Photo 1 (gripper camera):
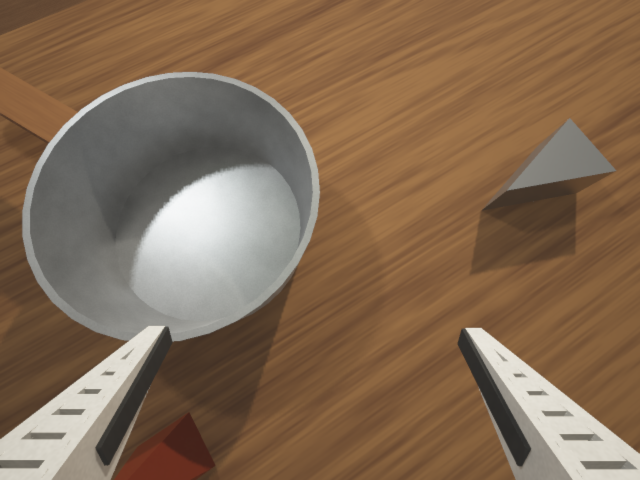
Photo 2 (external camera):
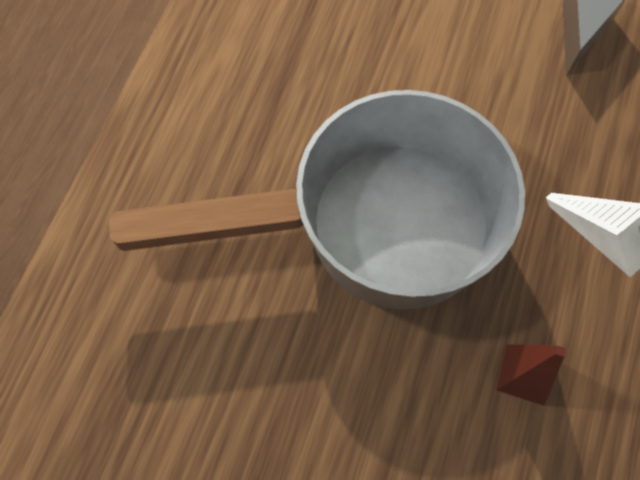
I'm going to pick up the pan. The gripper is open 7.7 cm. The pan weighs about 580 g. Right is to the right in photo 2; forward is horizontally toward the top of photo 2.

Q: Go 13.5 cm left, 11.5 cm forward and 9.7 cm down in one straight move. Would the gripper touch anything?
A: Yes.
